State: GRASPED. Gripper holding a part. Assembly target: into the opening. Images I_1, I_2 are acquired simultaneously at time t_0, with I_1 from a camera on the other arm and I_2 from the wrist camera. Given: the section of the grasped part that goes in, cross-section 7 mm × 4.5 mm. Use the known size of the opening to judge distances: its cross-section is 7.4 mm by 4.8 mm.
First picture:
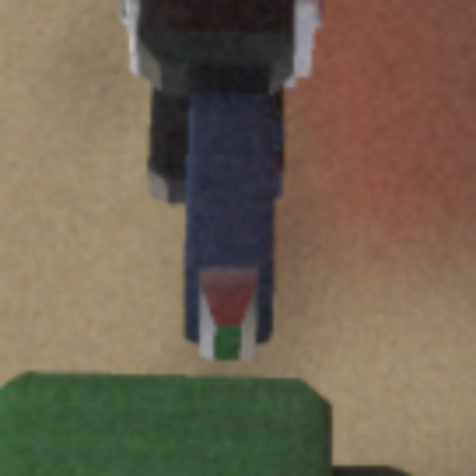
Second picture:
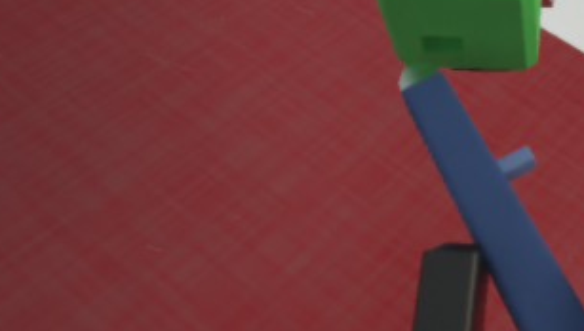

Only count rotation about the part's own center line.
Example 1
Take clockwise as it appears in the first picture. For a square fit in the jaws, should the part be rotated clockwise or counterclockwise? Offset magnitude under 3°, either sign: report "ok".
ok

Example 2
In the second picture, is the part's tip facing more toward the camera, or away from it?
Away

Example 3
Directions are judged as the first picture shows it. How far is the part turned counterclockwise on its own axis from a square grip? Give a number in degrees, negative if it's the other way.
0
